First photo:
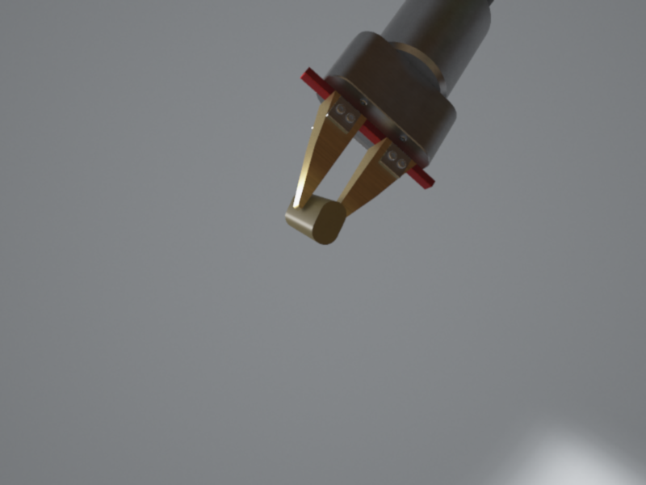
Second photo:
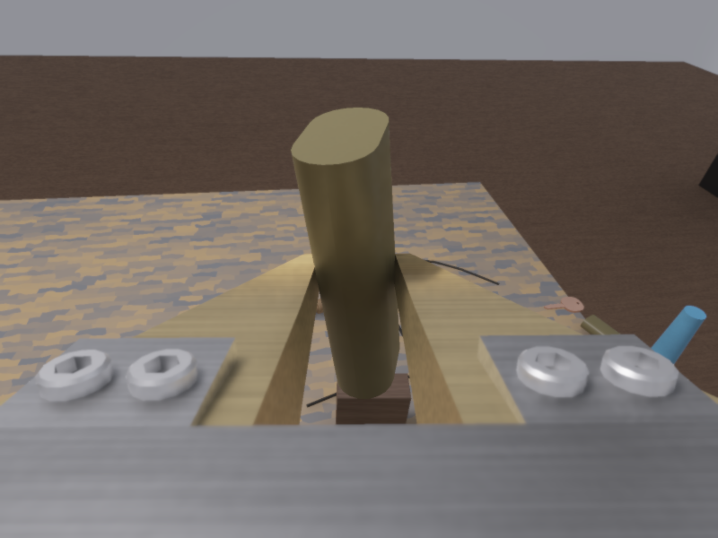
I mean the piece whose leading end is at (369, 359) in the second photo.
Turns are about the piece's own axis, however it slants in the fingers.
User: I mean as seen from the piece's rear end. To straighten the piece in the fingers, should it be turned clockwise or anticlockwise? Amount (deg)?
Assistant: Anticlockwise, 13°
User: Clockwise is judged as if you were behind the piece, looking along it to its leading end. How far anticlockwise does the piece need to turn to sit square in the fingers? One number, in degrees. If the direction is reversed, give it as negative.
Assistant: 13
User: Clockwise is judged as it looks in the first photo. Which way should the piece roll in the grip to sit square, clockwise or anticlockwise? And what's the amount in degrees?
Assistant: Clockwise, 13°
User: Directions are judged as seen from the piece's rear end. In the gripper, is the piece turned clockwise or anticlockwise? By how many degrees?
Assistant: Clockwise, 13°
